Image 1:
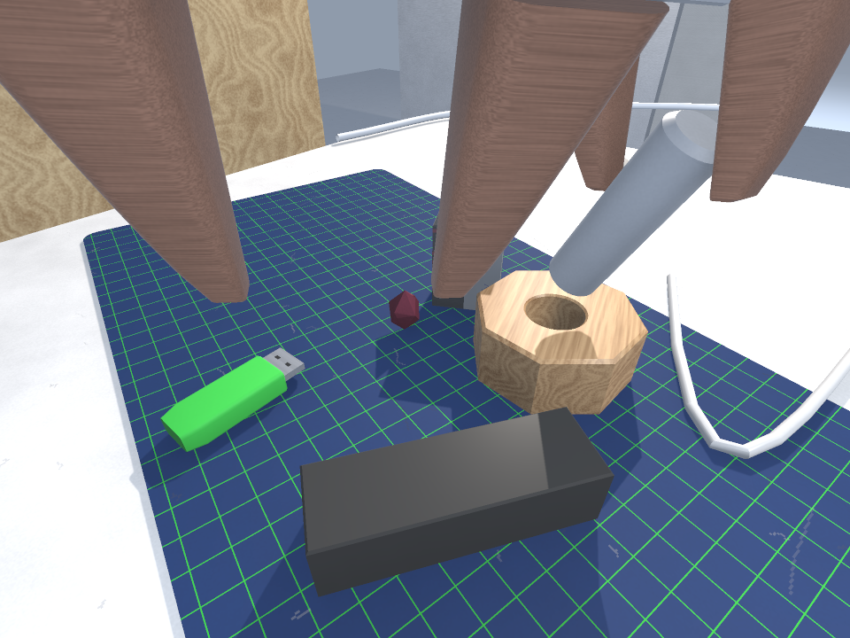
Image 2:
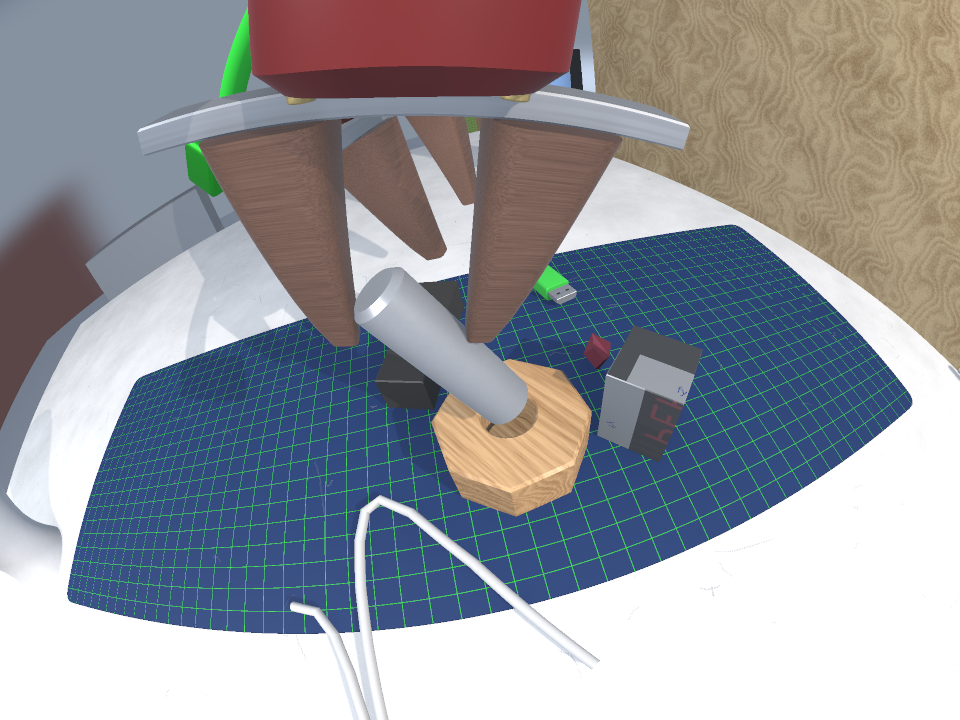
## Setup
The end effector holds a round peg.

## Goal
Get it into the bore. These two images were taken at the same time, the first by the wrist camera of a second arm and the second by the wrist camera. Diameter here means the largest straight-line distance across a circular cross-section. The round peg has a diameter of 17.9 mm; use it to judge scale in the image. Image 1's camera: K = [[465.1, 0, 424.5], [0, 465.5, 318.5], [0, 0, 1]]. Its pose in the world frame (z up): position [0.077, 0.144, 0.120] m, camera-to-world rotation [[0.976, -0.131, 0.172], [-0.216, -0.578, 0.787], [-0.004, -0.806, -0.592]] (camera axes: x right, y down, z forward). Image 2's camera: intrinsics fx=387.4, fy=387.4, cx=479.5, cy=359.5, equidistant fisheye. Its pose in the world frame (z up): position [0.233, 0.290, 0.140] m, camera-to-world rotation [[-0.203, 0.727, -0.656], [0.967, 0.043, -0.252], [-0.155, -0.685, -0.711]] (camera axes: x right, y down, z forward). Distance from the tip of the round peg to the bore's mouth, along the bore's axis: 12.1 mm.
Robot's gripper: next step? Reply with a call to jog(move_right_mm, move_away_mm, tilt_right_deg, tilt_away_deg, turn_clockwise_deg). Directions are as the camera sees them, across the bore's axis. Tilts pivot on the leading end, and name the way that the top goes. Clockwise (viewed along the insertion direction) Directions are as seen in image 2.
jog(-0.7, 4.7, 27, 1, 0)
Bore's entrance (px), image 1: (555, 311)
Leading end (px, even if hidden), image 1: (570, 277)
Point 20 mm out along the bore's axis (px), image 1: (565, 261)
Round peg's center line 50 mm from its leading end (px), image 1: (668, 167)
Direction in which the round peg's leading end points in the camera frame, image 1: [-0.24, 0.48, 0.84]
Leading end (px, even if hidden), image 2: (508, 402)
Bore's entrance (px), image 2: (508, 412)
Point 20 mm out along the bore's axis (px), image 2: (502, 377)
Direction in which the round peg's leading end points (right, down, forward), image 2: [0.59, 0.52, 0.62]
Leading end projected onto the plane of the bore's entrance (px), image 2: (511, 422)
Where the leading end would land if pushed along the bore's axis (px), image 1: (564, 306)
